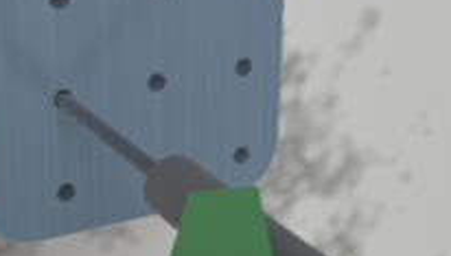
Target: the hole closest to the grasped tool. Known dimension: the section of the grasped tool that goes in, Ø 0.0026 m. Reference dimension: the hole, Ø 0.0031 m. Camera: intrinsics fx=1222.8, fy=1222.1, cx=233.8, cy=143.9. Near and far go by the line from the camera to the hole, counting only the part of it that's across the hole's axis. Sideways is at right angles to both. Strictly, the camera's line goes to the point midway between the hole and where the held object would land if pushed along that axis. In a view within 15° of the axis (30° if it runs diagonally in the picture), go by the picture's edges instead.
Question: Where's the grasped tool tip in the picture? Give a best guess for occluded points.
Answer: [57, 95]
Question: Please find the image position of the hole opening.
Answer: [63, 99]
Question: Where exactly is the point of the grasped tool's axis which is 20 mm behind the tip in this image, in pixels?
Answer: [112, 138]
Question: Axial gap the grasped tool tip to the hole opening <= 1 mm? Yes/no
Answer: yes
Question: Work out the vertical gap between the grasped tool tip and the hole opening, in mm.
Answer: 0
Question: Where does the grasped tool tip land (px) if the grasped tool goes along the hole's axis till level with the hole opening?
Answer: [56, 94]
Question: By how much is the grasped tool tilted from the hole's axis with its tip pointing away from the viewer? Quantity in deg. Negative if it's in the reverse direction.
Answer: 2
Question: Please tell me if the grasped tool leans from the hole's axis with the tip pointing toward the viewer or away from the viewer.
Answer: away
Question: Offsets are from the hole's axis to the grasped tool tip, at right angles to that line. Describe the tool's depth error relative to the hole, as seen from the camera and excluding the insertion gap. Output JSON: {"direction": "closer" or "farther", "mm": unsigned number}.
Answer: {"direction": "closer", "mm": 1}
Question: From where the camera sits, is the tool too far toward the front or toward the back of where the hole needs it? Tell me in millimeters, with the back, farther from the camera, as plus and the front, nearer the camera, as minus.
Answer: -1 mm
